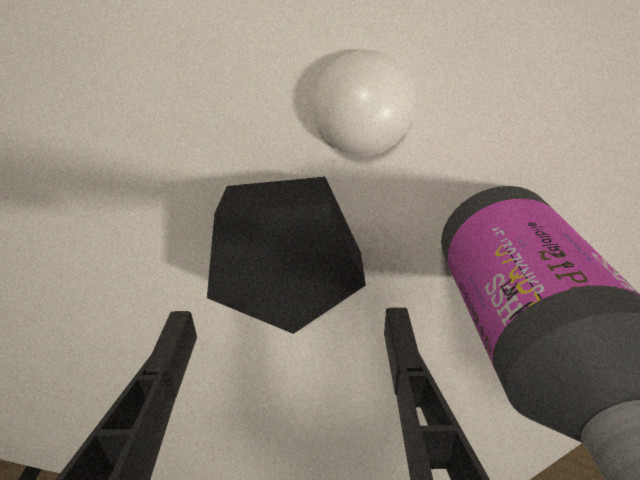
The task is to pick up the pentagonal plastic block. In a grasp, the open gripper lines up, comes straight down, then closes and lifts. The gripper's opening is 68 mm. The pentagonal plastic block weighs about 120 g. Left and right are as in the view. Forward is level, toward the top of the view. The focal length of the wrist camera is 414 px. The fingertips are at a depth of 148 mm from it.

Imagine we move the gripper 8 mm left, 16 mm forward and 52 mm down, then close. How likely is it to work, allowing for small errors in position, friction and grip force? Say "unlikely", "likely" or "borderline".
unlikely
